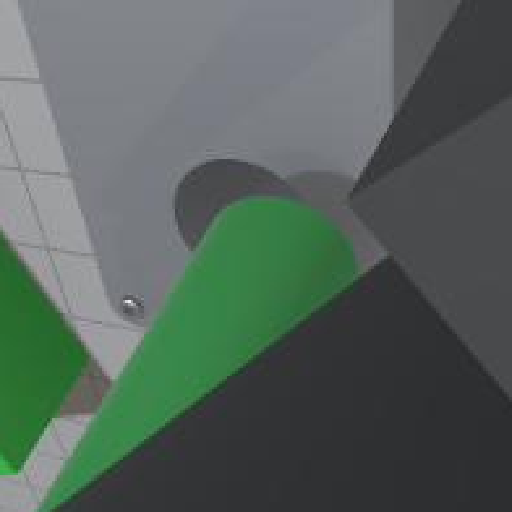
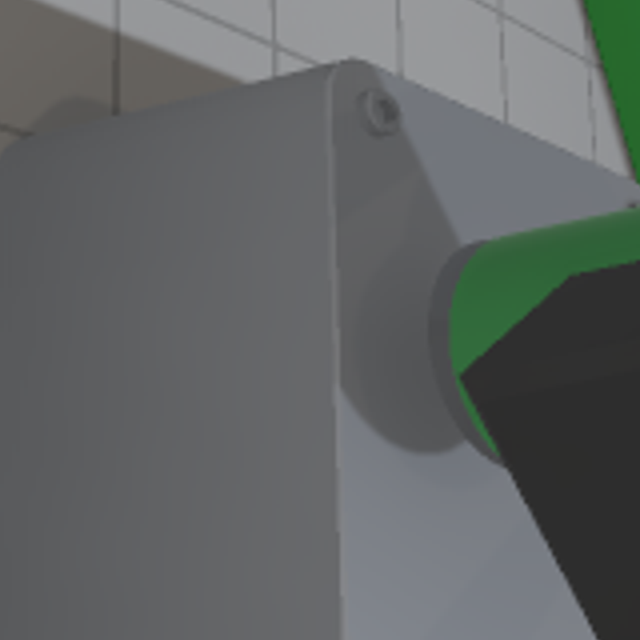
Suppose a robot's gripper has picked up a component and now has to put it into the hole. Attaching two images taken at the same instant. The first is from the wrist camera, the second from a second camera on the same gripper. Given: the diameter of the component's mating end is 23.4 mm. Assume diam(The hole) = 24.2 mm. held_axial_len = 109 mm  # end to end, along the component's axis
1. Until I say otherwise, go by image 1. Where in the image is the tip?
[280, 266]

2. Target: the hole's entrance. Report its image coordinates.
[244, 228]

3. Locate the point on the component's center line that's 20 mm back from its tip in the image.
[218, 371]

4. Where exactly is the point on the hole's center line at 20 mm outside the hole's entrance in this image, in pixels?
[183, 327]

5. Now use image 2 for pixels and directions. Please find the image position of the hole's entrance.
[511, 355]

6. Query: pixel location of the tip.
[537, 354]

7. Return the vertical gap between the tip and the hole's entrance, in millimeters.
10 mm

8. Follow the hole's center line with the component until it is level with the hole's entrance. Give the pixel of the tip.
[435, 378]

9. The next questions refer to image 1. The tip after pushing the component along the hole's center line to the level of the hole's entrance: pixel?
[311, 214]

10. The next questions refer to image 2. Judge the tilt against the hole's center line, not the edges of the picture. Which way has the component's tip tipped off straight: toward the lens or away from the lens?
Away from the lens, by 2.2°.

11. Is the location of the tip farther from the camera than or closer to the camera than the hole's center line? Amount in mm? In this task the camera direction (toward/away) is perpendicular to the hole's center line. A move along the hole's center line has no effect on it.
Closer, 12 mm
